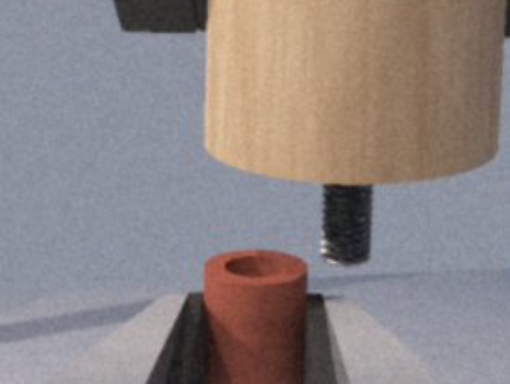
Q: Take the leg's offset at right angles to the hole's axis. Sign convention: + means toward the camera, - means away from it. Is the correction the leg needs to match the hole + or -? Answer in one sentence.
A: The correction is +.

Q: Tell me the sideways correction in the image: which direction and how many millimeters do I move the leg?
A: Left, 10.4 mm

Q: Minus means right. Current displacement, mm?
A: -10.4 mm

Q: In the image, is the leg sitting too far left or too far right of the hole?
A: Right

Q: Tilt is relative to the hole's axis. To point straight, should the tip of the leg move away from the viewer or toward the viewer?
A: toward
